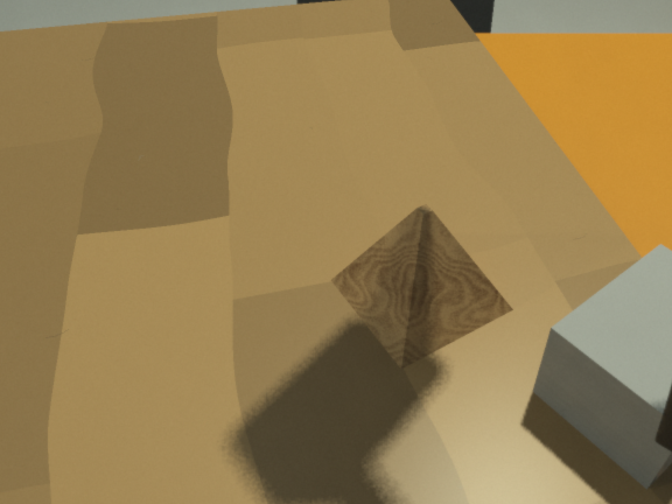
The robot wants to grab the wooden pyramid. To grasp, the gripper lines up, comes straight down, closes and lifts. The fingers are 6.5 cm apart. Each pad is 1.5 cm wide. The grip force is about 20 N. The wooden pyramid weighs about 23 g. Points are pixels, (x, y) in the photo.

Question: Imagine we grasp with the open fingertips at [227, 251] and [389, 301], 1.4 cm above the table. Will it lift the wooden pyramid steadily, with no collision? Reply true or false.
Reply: false
